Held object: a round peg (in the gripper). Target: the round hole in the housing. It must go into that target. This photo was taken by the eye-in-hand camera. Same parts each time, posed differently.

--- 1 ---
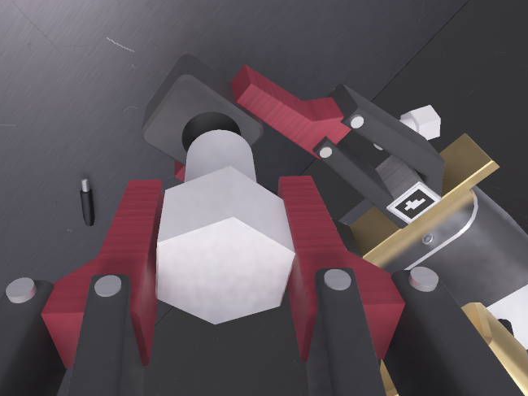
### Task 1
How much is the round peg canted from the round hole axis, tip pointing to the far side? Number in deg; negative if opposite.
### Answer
2
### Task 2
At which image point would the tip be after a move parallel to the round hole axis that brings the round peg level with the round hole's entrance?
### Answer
[217, 129]
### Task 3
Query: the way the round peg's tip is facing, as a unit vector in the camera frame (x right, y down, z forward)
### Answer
[-0.02, -0.62, 0.79]

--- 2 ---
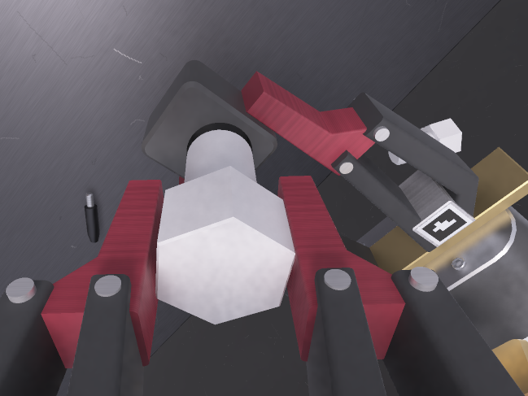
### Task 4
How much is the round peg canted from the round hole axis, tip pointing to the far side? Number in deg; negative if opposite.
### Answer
0
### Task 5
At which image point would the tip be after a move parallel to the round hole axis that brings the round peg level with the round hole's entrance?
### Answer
[219, 153]
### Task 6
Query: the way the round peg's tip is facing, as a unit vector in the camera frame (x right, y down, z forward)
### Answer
[-0.02, -0.62, 0.79]

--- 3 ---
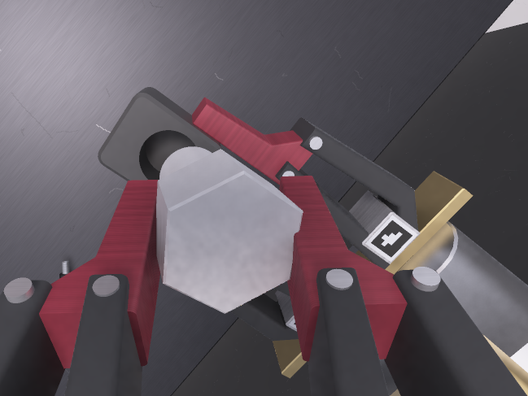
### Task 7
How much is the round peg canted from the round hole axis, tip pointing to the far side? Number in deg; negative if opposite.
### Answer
3
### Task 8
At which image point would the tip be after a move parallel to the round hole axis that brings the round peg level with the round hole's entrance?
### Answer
[191, 165]
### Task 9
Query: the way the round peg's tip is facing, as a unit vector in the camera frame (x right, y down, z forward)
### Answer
[-0.25, -0.37, 0.89]

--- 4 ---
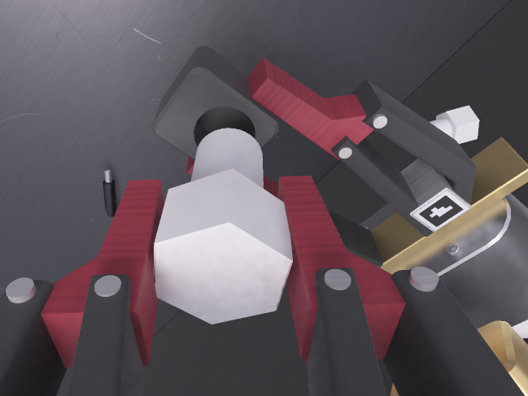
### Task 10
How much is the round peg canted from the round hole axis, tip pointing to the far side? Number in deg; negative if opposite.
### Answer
1
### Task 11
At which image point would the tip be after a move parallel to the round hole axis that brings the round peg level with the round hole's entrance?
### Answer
[230, 132]
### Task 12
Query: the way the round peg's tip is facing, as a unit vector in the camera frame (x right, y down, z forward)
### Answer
[0.05, -0.64, 0.77]

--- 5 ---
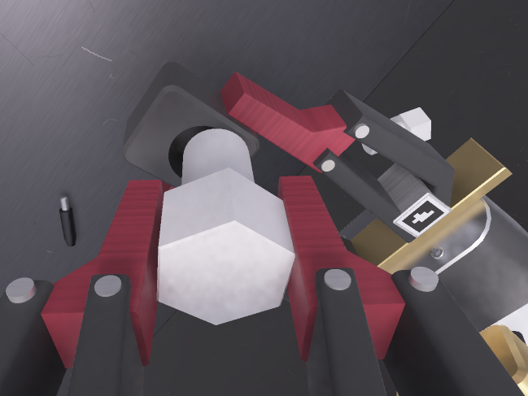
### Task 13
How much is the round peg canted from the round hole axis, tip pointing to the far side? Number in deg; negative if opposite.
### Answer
0
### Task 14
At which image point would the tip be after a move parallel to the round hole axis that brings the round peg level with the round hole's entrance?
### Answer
[216, 154]
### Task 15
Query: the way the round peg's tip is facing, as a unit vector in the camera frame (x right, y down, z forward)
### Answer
[-0.05, -0.63, 0.77]

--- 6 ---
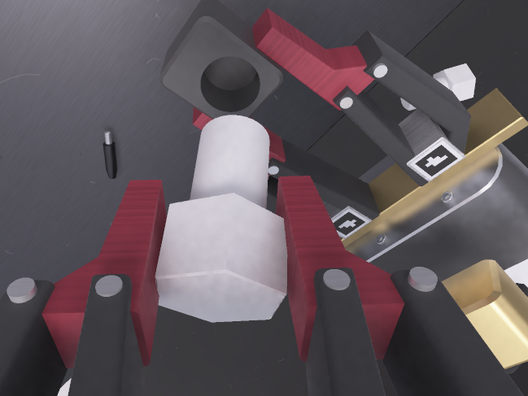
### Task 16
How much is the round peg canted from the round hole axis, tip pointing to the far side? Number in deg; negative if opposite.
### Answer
-12
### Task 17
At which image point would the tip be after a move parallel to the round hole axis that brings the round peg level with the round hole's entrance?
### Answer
[235, 86]
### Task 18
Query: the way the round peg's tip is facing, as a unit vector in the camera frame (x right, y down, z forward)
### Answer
[0.09, -0.84, 0.54]

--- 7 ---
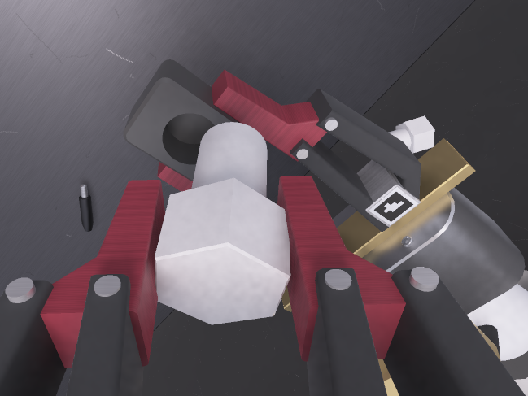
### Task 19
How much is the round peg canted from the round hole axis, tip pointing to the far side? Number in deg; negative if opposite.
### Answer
-9
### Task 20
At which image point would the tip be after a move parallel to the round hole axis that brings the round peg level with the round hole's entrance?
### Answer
[231, 113]
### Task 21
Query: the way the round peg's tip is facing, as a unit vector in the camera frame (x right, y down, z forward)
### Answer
[0.08, -0.73, 0.68]
